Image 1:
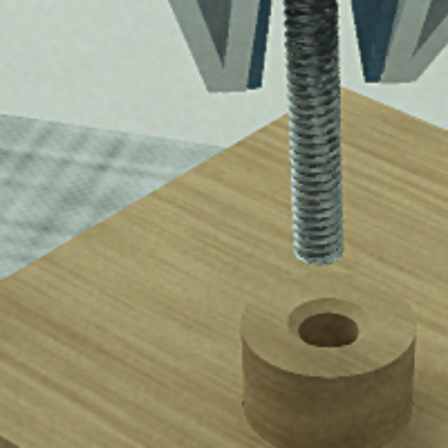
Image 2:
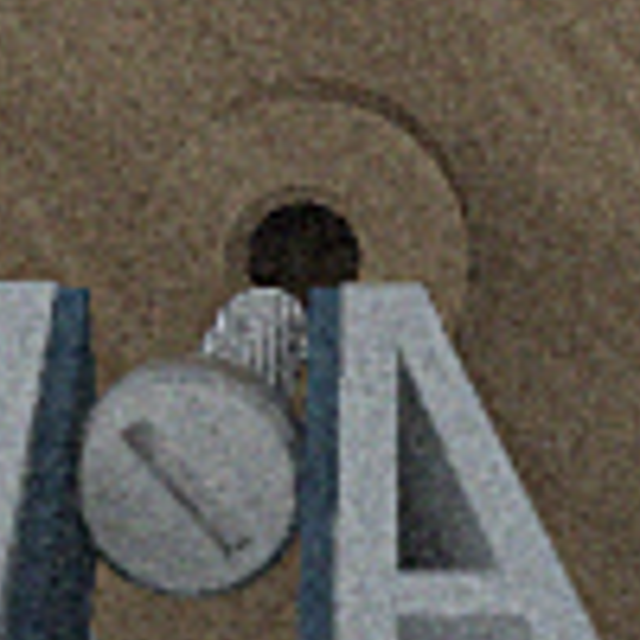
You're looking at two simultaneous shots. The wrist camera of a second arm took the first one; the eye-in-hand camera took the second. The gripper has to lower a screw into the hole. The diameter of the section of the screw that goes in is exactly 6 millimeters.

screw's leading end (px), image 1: (318, 253)
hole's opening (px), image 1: (328, 322)
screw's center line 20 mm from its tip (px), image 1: (314, 101)
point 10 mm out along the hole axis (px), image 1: (329, 255)
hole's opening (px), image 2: (302, 262)
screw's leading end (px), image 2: (264, 332)
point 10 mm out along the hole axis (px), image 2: (293, 287)
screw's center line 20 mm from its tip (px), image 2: (230, 399)
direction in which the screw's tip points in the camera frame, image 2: [0.05, 0.05, 1.00]
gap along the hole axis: 12.1 mm
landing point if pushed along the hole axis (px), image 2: (276, 298)
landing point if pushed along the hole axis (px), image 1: (318, 335)
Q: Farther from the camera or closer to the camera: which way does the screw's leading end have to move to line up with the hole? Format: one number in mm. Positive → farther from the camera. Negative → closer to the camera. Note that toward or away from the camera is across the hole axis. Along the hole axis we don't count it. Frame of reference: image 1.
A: 2.7
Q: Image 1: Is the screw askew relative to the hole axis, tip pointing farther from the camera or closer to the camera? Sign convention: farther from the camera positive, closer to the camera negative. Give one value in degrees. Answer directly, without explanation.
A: 0
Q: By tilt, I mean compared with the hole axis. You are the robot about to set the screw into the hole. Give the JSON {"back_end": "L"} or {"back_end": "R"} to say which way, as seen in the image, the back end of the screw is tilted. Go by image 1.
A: {"back_end": "L"}
